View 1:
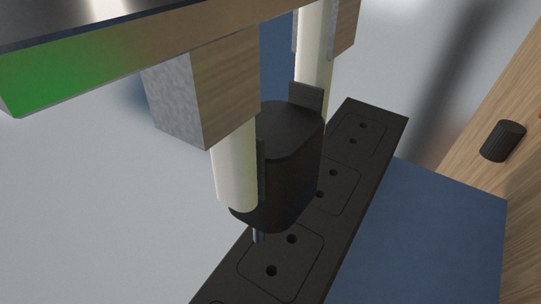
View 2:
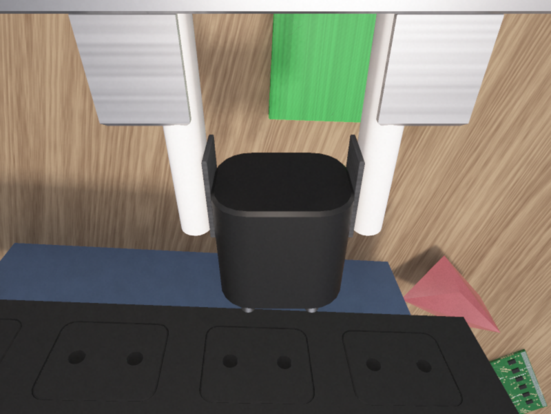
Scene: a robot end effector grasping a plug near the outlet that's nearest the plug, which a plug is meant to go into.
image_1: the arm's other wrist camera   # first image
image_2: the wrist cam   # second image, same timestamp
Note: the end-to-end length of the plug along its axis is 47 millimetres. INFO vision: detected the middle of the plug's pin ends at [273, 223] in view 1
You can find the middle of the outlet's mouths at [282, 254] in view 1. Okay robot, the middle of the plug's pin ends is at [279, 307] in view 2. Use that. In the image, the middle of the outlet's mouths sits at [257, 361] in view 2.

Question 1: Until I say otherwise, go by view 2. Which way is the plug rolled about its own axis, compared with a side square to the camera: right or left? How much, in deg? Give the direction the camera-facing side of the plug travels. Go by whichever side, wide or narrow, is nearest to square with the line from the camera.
Right, 2 deg
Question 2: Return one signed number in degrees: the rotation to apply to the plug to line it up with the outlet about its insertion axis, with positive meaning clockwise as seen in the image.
-2
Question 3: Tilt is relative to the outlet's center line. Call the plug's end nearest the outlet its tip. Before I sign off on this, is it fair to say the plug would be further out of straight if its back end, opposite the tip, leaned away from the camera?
No
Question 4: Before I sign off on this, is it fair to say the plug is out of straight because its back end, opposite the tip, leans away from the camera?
No
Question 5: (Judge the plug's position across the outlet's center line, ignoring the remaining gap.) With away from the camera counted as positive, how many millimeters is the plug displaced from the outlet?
-2.4 mm
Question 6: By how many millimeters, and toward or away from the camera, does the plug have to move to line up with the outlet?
2.4 mm away from the camera.
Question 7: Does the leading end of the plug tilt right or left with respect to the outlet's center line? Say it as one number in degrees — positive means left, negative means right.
-5
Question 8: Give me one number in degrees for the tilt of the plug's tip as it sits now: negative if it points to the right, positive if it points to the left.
-5°
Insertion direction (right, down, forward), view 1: [-0.01, 0.70, 0.71]
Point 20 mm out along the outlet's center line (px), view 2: [262, 322]
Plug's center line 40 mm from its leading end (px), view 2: [281, 201]
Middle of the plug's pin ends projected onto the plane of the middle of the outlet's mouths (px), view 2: [269, 369]
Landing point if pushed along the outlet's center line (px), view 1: [271, 257]
